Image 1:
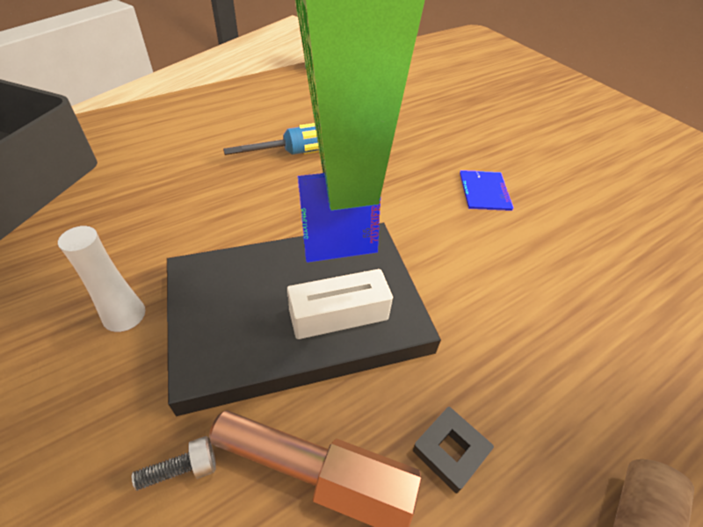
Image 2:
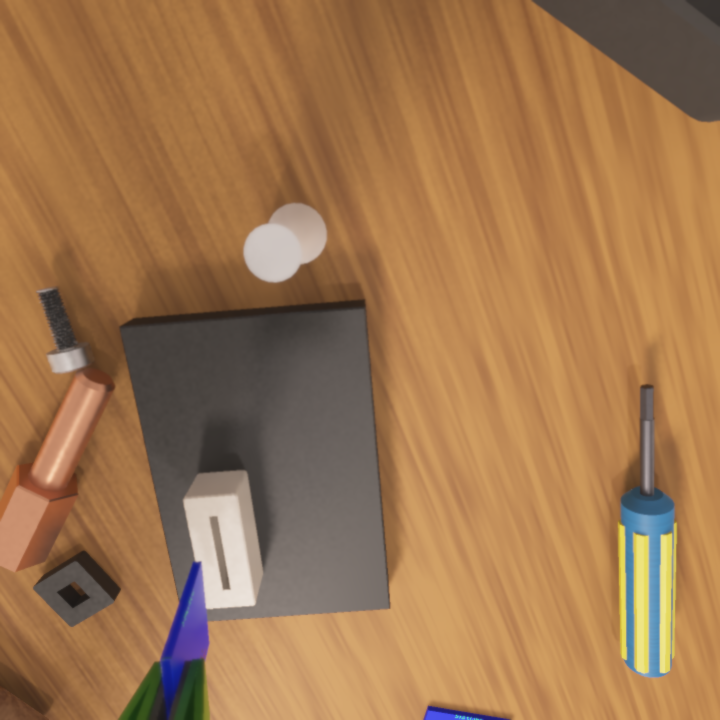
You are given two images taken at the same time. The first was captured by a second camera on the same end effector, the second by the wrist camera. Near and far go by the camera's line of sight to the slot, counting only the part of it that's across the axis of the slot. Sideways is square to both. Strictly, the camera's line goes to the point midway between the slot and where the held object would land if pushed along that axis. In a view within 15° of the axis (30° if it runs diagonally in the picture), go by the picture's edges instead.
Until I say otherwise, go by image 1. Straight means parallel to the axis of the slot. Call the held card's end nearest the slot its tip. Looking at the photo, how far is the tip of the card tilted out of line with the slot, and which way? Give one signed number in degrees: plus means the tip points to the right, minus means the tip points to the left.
3°

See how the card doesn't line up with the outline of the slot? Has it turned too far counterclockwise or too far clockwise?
clockwise

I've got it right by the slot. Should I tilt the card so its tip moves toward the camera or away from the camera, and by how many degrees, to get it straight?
Tip away from the camera, 4°

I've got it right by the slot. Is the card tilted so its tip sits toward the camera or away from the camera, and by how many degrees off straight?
Tip toward the camera, 4°

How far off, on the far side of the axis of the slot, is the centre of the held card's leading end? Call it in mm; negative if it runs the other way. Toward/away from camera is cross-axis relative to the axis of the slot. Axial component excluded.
0

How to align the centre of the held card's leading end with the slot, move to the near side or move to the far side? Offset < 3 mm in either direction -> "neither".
neither
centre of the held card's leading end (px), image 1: (341, 255)
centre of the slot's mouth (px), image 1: (339, 292)
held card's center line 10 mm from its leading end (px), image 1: (341, 232)
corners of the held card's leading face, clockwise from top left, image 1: (305, 258), (376, 248), (377, 252), (306, 262)
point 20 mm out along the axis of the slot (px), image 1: (341, 255)
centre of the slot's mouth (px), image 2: (220, 553)
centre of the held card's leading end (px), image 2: (201, 602)
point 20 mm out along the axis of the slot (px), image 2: (201, 603)
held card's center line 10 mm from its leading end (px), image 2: (193, 631)
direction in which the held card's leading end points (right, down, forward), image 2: [-0.09, -0.27, 0.96]
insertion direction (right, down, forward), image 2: [0.00, -0.31, 0.95]
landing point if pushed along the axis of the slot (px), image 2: (220, 554)
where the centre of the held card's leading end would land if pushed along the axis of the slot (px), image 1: (340, 291)
